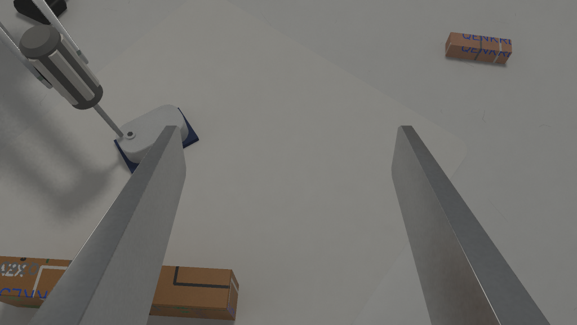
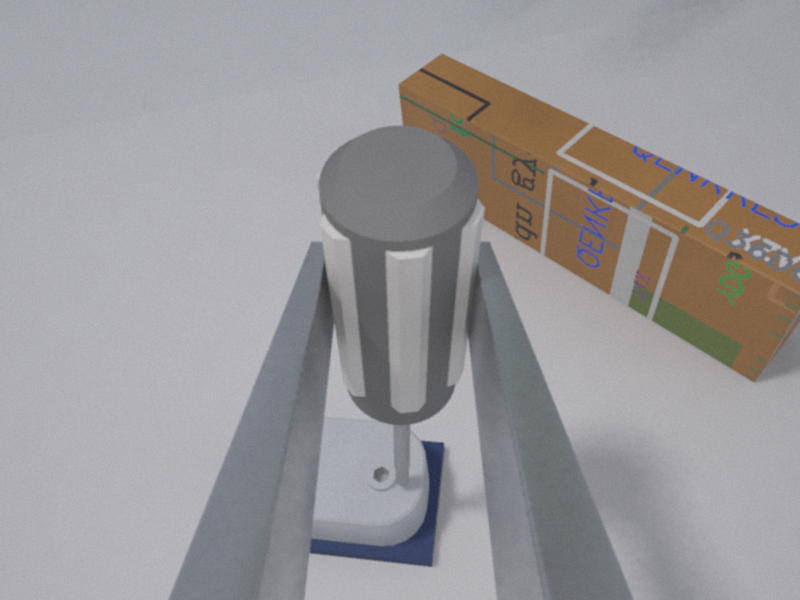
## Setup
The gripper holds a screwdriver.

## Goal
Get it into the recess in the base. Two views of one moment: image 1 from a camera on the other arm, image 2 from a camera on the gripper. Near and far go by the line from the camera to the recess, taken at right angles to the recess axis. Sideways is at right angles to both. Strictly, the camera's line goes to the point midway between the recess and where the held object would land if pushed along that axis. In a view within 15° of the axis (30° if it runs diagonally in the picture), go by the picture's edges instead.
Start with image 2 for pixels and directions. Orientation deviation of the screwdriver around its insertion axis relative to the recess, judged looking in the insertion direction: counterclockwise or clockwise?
counterclockwise

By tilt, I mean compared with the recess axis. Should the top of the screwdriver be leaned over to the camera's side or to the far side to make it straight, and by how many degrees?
To the far side, 2 degrees.

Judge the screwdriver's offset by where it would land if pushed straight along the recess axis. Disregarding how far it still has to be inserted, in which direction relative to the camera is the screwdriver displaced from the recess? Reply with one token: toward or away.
toward

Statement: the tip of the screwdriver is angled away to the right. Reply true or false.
false

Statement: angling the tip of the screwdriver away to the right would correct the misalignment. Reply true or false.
true

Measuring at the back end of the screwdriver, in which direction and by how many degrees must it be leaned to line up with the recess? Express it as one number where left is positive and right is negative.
+5°

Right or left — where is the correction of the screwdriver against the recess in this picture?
Left

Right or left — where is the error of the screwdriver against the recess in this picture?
Right

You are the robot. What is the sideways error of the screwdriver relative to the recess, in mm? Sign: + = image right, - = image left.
+5 mm
